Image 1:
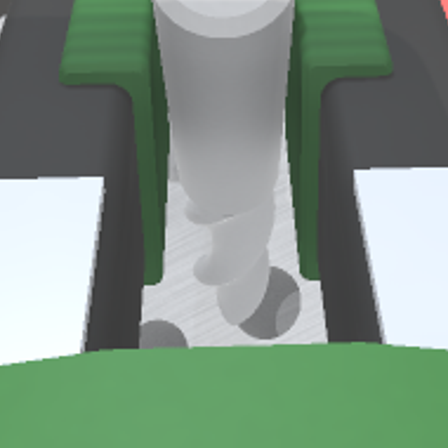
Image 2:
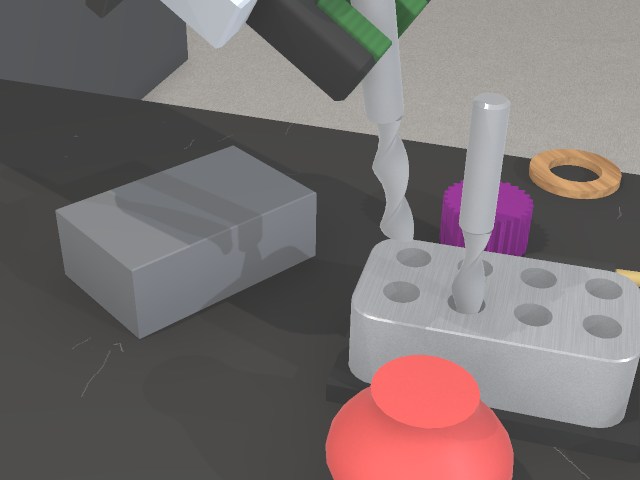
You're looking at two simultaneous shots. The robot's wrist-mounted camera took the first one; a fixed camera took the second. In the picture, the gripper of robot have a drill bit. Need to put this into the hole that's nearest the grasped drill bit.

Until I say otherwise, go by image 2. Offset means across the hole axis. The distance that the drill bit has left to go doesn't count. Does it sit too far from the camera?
No.
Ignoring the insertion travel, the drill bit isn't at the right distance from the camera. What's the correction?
Move it farther from the camera.
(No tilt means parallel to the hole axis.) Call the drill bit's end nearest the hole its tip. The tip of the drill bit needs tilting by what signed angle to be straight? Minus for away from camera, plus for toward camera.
+19°
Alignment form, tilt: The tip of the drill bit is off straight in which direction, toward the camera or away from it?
The tip is off straight by 19° away from the camera.
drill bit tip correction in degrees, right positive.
-6
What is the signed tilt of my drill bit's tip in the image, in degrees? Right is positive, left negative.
6°
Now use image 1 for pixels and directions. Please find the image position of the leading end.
(231, 290)
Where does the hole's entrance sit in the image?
(266, 302)
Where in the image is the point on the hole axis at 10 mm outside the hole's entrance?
(247, 293)
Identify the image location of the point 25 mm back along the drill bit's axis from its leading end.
(230, 246)
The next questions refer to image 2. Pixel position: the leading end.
(397, 234)
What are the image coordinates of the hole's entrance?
(401, 291)
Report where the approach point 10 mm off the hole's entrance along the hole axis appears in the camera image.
(403, 268)
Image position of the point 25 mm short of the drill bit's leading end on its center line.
(392, 185)
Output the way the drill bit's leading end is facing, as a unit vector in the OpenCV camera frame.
[0.13, 0.63, 0.77]
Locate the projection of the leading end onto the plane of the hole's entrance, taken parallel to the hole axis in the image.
(393, 293)
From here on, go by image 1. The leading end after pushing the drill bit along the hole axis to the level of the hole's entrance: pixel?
(279, 312)
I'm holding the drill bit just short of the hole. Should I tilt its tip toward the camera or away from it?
Toward the camera.
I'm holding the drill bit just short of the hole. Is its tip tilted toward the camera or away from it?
Away from the camera.
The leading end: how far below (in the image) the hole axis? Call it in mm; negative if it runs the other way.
0.6
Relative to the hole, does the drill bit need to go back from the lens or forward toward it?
Back from the lens, 3.0 mm.
